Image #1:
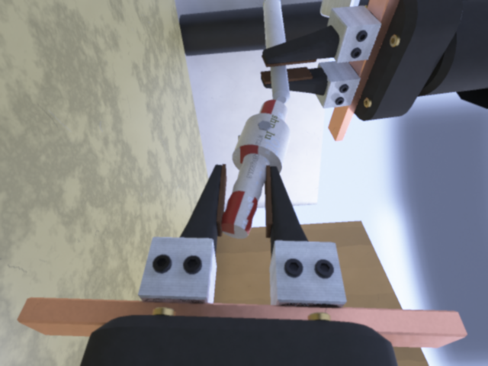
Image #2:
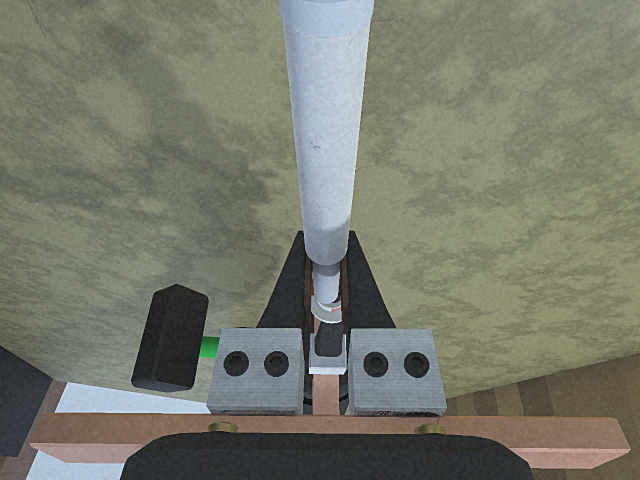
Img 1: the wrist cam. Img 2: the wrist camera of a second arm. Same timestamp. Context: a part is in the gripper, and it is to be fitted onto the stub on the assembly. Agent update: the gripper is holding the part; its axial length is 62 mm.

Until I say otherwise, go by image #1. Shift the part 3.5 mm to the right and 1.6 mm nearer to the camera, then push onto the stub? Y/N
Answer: No. Tilt the part's back end 15 degrees to the right and 3 degrees further from the camera, pivoting on its leading end. Then make that move, and guide it straight on.
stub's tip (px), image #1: (281, 100)
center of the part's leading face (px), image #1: (274, 110)
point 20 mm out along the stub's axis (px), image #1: (284, 131)
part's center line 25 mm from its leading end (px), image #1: (260, 150)
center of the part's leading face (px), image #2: (332, 290)
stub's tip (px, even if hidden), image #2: (326, 294)
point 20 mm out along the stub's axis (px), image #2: (326, 314)
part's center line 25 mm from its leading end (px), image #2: (331, 298)
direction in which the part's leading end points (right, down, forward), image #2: [-0.02, -0.25, -0.97]
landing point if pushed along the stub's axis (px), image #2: (332, 285)
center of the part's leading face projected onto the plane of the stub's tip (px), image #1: (273, 104)
